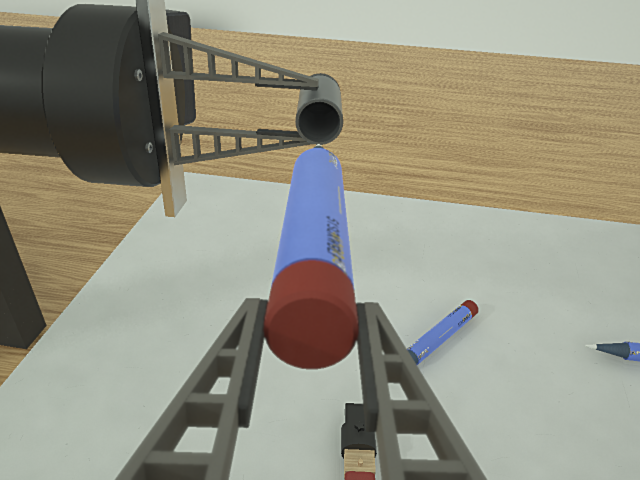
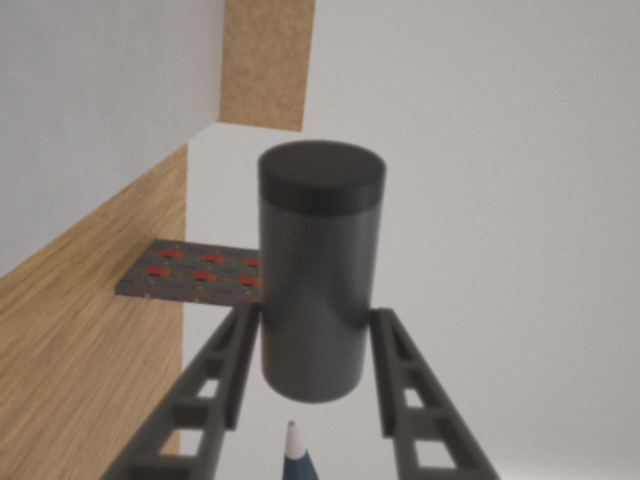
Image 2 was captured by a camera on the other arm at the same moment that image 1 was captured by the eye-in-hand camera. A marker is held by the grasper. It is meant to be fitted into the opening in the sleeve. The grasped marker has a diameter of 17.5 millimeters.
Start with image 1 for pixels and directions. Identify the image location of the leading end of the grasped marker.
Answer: (318, 146)
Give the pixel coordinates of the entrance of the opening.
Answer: (319, 122)
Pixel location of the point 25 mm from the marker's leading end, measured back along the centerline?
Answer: (318, 162)
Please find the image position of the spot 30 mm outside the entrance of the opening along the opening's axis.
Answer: (318, 146)
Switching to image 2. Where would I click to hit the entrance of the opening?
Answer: (312, 365)
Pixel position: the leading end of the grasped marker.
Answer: (291, 423)
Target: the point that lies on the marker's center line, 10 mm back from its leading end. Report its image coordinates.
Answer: (295, 451)
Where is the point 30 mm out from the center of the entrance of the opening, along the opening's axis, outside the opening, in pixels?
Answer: (308, 456)
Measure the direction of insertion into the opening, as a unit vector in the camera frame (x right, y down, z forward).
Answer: [0.04, -0.87, -0.50]
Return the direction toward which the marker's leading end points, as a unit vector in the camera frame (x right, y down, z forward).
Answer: [-0.07, -0.87, -0.49]
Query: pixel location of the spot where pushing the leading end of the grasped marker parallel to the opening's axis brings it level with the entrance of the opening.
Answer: (292, 364)
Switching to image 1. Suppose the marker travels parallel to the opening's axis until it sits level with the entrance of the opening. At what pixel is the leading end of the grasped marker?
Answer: (319, 131)
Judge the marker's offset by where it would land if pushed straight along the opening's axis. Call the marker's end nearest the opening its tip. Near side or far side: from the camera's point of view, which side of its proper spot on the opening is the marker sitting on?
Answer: Far side
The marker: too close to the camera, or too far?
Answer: Too far
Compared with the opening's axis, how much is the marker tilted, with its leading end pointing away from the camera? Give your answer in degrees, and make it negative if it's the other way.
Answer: 7
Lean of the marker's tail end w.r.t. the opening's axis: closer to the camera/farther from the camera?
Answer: Closer
